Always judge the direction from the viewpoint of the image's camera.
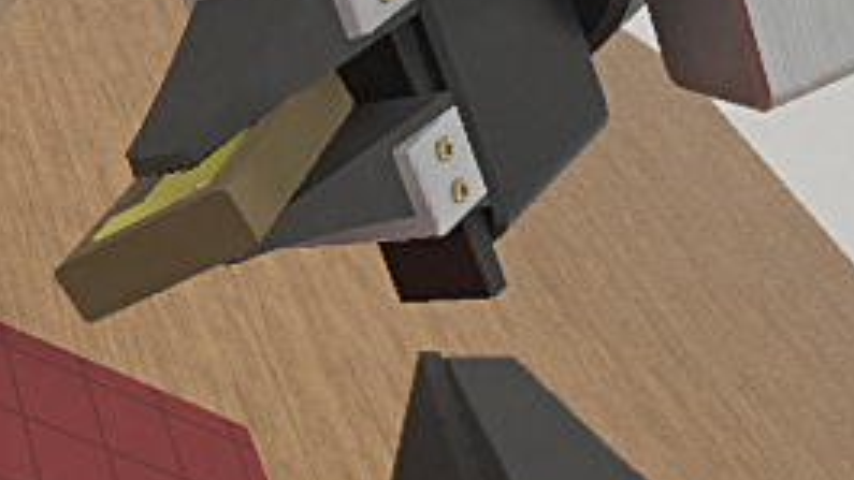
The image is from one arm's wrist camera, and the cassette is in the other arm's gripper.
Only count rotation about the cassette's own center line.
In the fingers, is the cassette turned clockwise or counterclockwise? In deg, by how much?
counterclockwise, 11.1 deg
